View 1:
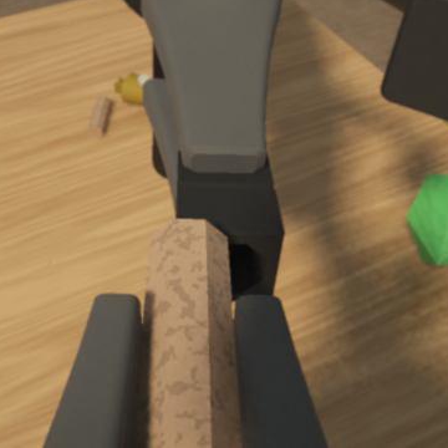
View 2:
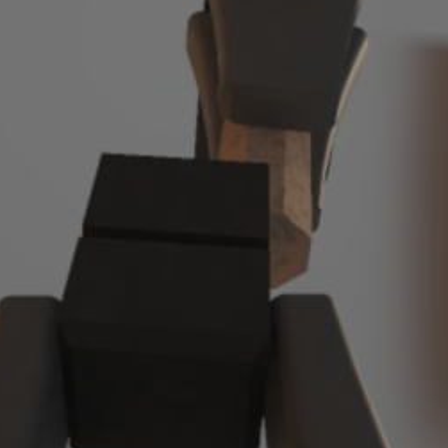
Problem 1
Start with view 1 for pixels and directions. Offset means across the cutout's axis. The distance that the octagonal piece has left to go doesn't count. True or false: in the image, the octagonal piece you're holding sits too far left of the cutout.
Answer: True
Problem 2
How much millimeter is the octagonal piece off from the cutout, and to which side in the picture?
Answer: 6.4 mm to the left
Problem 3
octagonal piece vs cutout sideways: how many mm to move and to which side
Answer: 6.4 mm, right
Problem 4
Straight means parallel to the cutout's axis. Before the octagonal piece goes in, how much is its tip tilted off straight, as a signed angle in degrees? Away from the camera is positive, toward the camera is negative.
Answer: +3°
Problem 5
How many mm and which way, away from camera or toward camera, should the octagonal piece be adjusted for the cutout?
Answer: 9.4 mm away from the camera.
